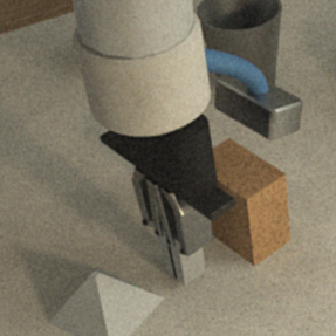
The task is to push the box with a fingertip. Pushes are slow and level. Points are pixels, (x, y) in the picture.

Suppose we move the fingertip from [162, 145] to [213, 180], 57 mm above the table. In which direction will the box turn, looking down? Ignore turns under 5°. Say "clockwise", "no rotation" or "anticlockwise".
anticlockwise
